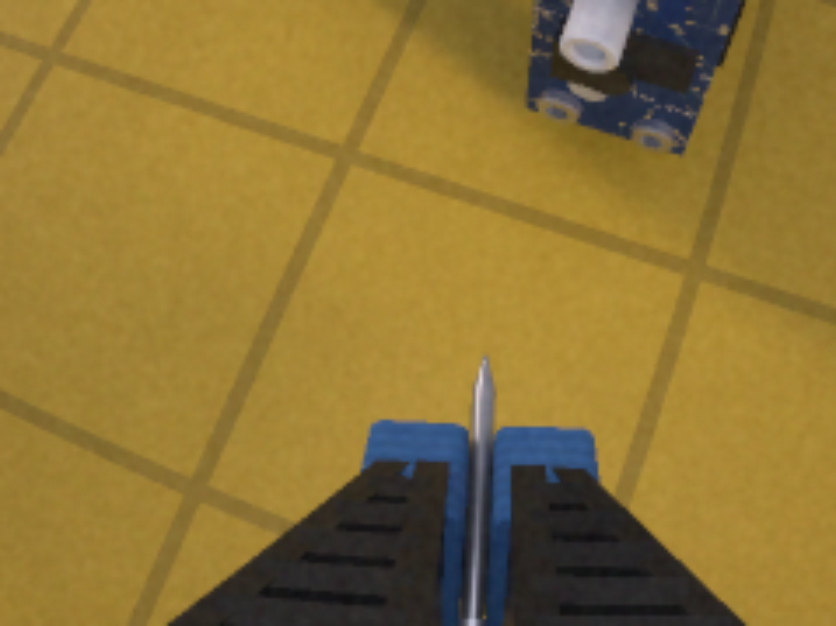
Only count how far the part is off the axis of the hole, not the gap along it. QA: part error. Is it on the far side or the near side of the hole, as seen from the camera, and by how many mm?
Far side, 2 mm
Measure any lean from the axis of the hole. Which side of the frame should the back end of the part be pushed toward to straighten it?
Left
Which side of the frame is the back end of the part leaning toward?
Right
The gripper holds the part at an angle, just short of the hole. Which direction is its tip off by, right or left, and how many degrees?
Left, 16.6 degrees
